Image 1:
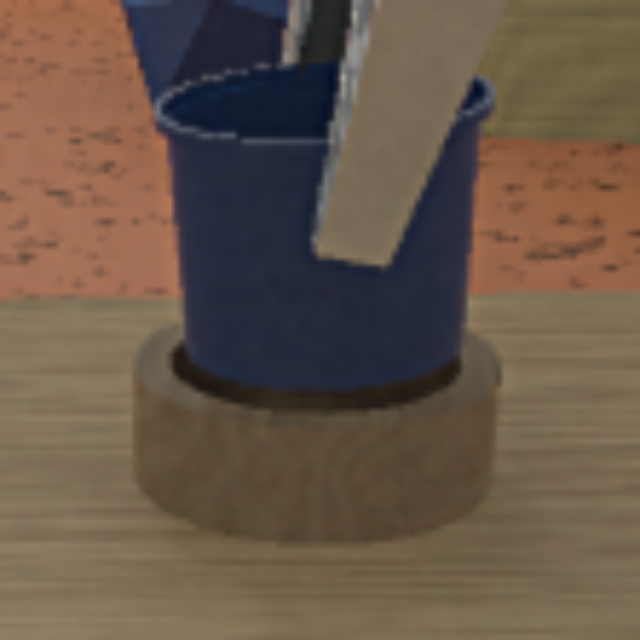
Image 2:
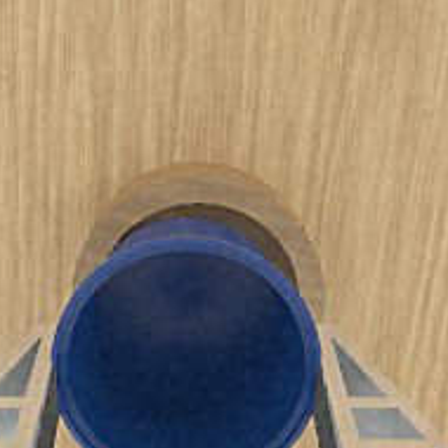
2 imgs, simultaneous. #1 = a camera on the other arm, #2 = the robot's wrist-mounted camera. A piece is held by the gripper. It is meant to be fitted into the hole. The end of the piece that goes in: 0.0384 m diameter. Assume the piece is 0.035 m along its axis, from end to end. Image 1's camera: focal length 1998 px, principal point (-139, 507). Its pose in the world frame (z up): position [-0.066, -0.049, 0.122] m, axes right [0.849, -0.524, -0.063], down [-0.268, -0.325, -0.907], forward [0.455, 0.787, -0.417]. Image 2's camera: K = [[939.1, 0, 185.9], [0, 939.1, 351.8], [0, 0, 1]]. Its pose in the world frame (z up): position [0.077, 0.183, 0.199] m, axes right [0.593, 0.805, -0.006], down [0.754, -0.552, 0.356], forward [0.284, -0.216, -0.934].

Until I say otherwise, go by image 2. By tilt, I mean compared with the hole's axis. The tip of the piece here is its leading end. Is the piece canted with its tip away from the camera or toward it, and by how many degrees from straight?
Tip away from the camera, 2°
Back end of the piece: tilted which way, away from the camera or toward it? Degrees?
Toward the camera, 2°
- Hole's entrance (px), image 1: (313, 359)
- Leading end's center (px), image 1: (322, 340)
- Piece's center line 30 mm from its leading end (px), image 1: (321, 131)
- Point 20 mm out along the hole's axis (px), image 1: (318, 224)
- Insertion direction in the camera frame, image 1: [0.06, 0.91, 0.42]
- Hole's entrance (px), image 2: (198, 303)
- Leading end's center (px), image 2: (186, 313)
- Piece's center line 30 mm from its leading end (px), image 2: (186, 362)
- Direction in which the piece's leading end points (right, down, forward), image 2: [0.00, -0.32, 0.95]
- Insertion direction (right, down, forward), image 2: [0.01, -0.36, 0.93]
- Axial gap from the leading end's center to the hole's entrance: 3.7 mm
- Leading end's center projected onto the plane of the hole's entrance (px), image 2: (186, 307)
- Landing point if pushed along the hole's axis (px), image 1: (322, 365)
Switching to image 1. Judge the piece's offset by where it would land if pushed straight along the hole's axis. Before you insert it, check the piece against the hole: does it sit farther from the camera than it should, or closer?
Closer
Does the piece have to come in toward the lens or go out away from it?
out
